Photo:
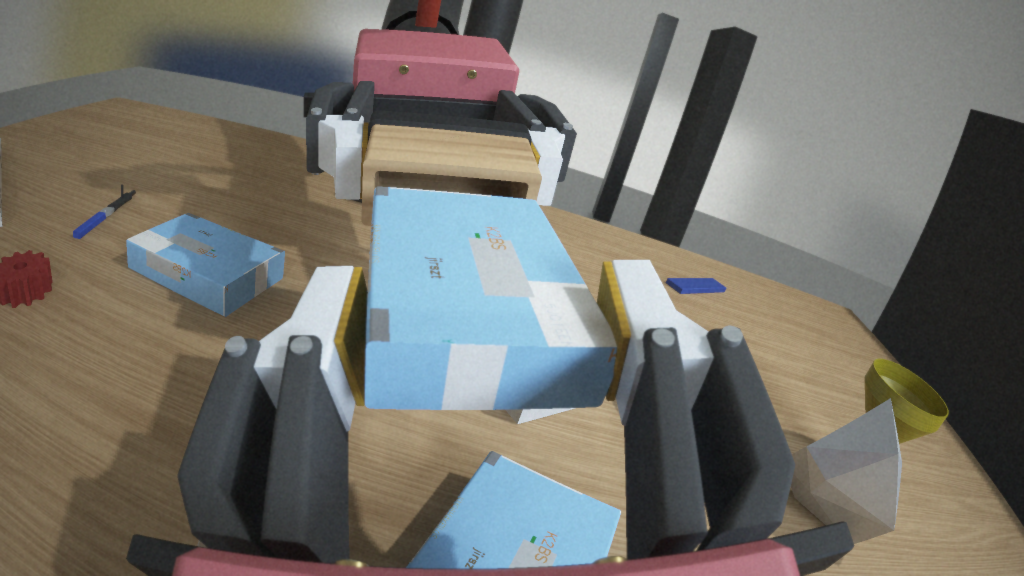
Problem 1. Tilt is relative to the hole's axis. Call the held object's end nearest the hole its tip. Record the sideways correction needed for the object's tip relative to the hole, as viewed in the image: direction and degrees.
Right, 4°
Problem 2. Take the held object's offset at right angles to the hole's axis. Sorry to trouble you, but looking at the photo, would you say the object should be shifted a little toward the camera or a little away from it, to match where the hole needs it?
away
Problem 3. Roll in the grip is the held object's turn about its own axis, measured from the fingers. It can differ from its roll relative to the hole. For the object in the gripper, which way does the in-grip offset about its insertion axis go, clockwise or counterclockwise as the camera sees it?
clockwise
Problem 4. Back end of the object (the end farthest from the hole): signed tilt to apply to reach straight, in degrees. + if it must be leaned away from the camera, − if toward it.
8°
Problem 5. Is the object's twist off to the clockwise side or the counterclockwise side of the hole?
clockwise
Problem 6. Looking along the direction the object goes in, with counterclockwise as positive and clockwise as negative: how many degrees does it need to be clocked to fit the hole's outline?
2°
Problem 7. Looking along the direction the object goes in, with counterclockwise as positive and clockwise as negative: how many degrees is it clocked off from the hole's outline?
-2°
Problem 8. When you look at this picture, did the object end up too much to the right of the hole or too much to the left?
right
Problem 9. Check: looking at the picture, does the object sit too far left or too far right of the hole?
Too far right
